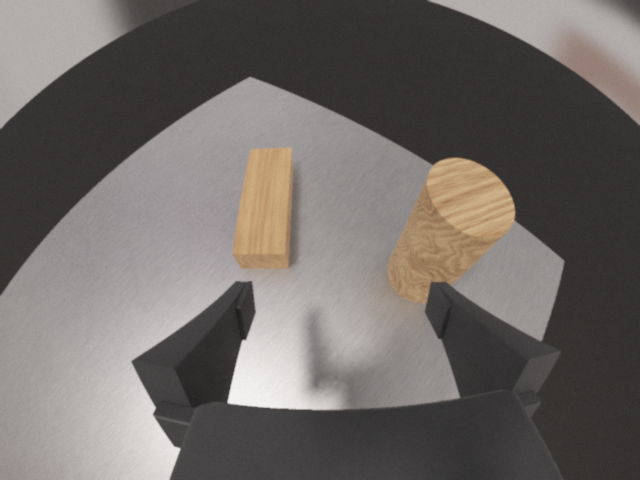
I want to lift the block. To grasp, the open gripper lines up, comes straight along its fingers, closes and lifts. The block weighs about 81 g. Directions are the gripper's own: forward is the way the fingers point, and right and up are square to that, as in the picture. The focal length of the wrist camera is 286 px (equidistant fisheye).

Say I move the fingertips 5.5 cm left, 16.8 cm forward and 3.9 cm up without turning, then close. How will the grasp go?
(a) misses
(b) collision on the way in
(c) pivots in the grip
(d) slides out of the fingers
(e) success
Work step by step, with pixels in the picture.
Open fingertips: (236, 170) and (318, 168)
Their height above the table: 1.7 cm
Way in: clear.
The fingers overlap it by 2.7 cm from their tips.
Width at the pads: 4.2 cm
Once gripped, the pads press on it head-on.
Weight: about 81 g
Center of mass: (267, 203)
The pads can hold that.
Answer: e

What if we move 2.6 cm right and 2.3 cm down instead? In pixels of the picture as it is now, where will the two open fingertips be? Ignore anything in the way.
(309, 337) and (461, 330)

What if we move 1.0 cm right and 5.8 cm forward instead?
(288, 249) and (413, 250)
